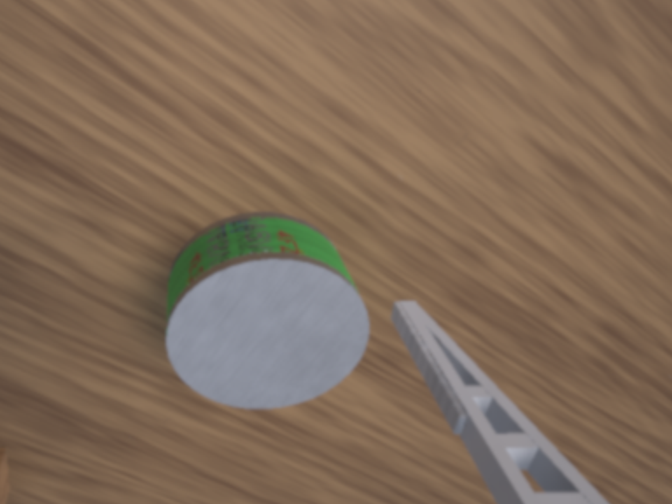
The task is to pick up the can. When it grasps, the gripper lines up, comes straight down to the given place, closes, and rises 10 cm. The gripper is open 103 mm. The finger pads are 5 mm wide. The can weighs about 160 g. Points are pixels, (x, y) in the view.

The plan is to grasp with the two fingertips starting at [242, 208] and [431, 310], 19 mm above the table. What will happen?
A finger catches its edge, and pushes it aside.
